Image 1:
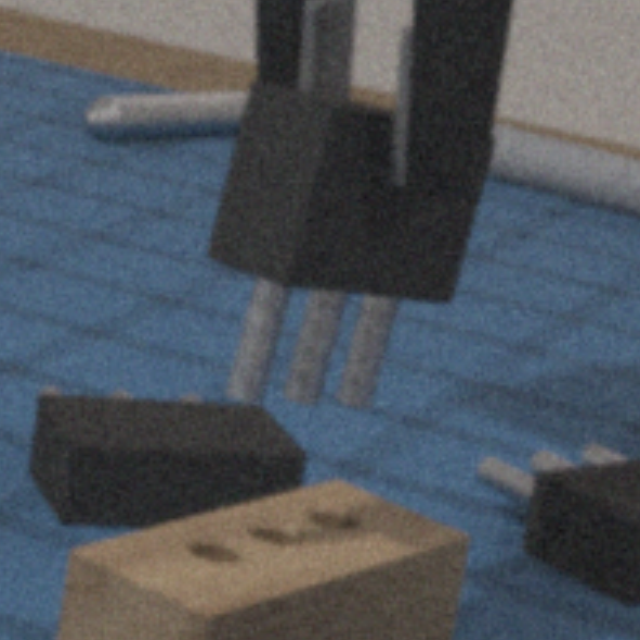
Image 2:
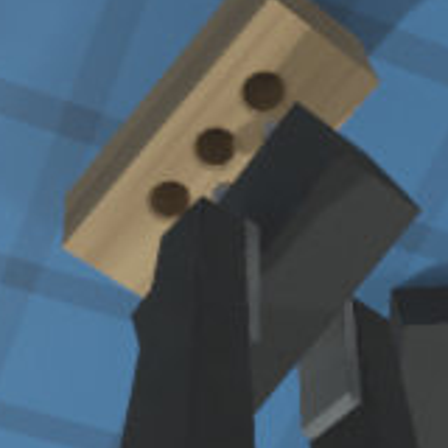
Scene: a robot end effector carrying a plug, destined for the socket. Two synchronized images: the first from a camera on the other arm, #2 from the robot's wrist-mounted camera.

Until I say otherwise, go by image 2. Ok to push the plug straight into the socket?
Not yet. Tilt the plug's rear end 7 degrees left and 7 degrees to the far side, pivoting on its leading end. Shift the plug 0.8 mm to the far side. Then slide it straight in.
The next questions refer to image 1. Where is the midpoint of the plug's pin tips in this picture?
[299, 400]
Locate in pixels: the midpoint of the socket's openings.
[277, 533]
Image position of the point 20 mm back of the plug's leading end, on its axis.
[340, 250]
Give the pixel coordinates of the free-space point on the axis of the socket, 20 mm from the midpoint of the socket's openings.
[301, 387]
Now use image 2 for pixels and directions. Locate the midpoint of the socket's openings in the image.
[216, 148]
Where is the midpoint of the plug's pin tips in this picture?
[226, 196]
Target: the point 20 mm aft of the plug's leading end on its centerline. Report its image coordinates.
[254, 245]
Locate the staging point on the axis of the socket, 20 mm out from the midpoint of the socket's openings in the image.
[227, 207]
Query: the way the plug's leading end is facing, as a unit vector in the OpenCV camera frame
[-0.21, -0.39, 0.90]
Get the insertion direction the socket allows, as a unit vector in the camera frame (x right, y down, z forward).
[-0.10, -0.52, 0.85]
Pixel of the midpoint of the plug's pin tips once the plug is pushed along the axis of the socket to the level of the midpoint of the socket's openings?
[217, 144]
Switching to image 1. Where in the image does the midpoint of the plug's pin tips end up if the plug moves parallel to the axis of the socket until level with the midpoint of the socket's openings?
[278, 531]
